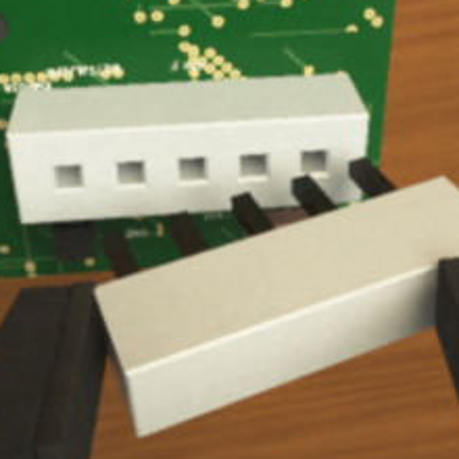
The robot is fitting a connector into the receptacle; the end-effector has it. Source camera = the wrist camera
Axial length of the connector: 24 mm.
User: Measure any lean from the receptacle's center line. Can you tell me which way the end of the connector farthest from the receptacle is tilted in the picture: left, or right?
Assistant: Right
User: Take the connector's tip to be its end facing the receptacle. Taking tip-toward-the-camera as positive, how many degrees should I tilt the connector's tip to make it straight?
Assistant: -3 degrees
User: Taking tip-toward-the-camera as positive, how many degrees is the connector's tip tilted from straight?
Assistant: 3 degrees
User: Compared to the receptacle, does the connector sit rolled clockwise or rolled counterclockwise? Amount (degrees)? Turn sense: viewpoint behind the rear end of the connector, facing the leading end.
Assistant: 4° counterclockwise
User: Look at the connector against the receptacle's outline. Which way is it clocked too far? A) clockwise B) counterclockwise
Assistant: B
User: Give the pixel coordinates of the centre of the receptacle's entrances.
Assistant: [192, 171]
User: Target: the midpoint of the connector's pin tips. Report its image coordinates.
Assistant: [240, 201]
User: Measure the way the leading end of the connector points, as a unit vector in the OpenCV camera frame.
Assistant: [-0.37, -0.47, 0.80]
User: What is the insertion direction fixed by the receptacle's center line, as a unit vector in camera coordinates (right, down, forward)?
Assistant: [-0.09, -0.49, 0.87]
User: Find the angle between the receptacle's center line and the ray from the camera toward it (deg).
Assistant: 33
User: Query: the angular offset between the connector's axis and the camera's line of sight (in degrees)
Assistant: 42
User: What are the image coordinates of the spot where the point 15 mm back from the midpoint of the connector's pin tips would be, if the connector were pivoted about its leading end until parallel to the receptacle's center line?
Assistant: [256, 283]
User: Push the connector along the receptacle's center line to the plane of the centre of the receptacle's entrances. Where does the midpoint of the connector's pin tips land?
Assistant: [233, 166]
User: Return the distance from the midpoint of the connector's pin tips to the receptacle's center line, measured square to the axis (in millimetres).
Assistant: 5
